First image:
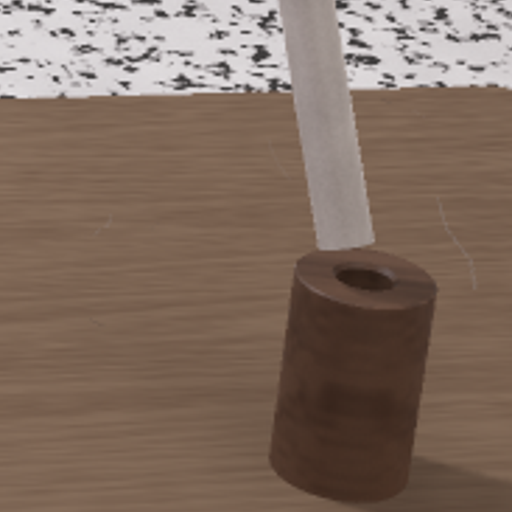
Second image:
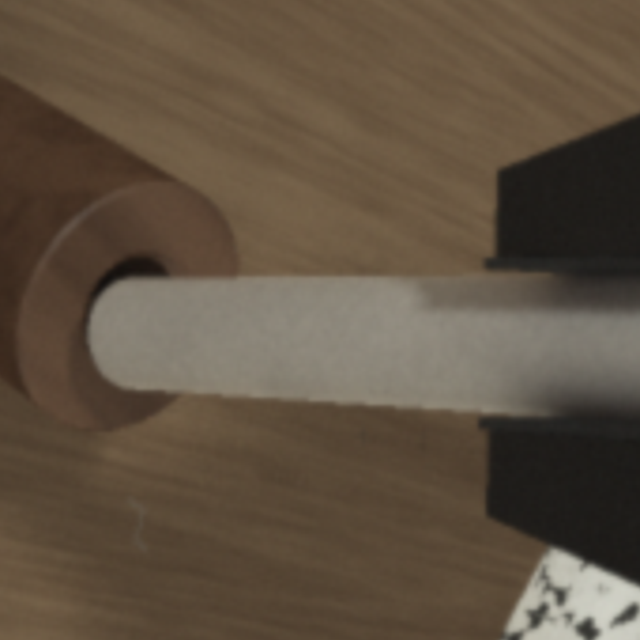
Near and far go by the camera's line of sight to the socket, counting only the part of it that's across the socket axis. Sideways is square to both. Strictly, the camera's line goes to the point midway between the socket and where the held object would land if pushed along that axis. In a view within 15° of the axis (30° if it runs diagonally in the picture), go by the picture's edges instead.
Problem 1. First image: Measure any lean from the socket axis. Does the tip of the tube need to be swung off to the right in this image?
No.
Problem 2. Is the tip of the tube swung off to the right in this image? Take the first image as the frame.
Yes.
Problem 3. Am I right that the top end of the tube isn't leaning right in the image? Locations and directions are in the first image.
Yes
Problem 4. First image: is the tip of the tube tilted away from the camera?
no
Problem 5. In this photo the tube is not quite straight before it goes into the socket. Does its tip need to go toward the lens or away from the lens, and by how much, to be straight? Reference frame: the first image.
Away from the lens, 15°
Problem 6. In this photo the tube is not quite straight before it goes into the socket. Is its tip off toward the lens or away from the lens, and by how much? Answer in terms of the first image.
Toward the lens, 15°
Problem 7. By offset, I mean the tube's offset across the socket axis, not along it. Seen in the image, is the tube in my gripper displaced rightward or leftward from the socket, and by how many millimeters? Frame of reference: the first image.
Leftward, 4 mm
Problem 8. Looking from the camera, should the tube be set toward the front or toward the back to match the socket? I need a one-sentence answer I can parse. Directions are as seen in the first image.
It should be set toward the back.
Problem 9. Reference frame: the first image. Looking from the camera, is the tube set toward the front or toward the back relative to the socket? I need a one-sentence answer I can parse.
It is set toward the front.
